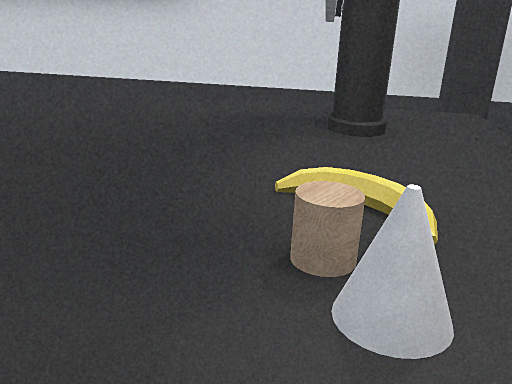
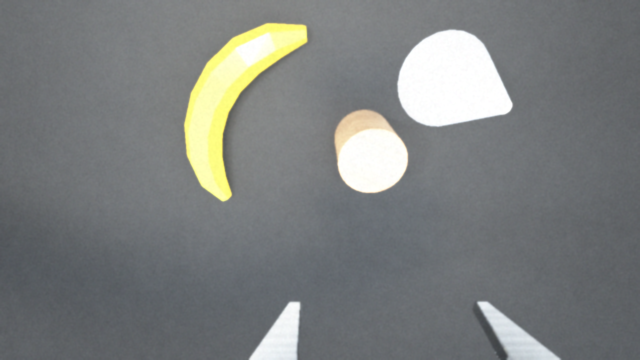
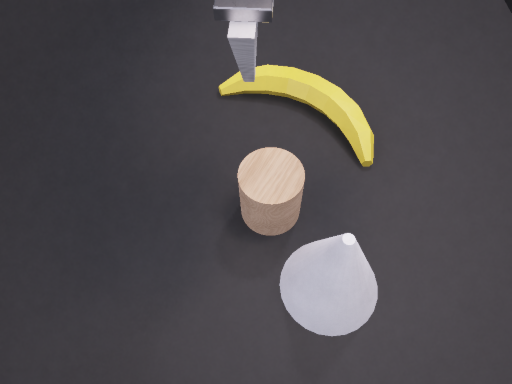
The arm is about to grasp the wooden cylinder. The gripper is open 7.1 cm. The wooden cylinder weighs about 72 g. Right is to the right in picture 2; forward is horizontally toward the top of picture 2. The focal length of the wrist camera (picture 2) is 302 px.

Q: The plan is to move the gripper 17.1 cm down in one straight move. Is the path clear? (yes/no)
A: no
